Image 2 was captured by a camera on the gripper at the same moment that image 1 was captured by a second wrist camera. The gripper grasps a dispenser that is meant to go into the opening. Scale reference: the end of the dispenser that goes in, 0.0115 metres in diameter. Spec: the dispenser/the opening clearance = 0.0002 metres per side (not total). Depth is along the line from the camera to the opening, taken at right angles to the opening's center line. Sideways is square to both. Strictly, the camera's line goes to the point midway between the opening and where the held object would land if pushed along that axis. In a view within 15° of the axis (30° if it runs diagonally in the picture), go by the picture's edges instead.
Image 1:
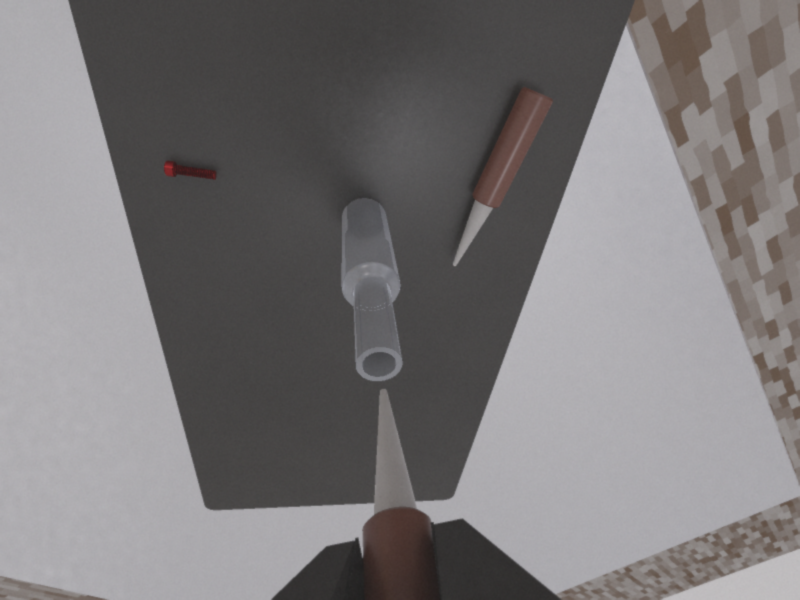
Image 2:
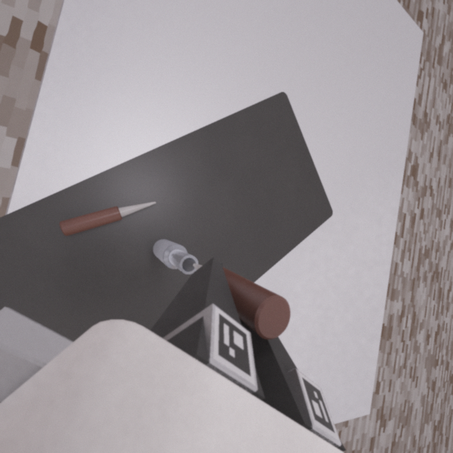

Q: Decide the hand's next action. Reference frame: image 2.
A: Move the dispenser 2.1 mm toward the bottom of the picture. Then push it straight in.
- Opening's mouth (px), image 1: (379, 364)
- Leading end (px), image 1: (383, 391)
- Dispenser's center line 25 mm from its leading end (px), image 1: (390, 457)
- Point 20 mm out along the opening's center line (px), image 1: (384, 410)
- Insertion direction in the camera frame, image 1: [-0.11, -0.58, 0.81]
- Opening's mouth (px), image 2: (189, 264)
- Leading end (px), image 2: (194, 264)
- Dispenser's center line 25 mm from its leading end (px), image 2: (205, 271)
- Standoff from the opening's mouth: 10.5 mm
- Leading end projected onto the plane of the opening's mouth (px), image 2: (190, 262)
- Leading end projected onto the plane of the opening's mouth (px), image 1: (381, 368)

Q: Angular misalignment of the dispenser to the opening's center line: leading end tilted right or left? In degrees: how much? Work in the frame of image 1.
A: 0°
